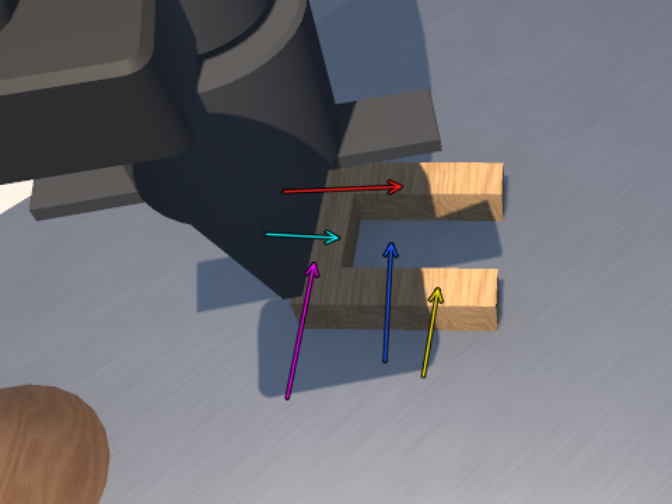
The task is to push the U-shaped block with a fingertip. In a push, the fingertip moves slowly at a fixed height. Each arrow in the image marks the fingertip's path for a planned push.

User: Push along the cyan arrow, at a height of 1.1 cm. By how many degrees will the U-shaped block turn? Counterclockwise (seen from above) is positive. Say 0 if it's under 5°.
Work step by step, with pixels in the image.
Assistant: The push goes from (265, 234) to (337, 237).
In the image, it goes mostly right.
The center of mass is at (390, 242).
The push's line passes through the center of mass.
Pushing right, through the center of mass, slides it with almost no turn.
Answer: 0
